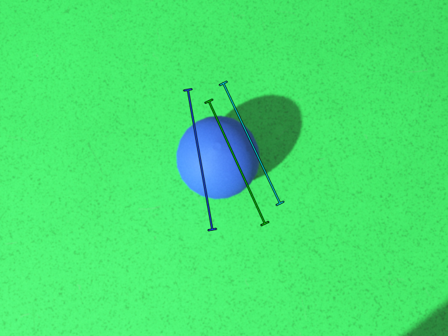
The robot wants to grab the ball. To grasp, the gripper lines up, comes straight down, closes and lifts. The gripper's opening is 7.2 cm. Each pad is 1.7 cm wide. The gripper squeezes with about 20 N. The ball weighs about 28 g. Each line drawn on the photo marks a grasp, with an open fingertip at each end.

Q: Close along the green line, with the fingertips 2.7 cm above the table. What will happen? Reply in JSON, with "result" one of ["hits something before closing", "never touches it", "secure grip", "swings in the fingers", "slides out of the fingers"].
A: {"result": "secure grip"}
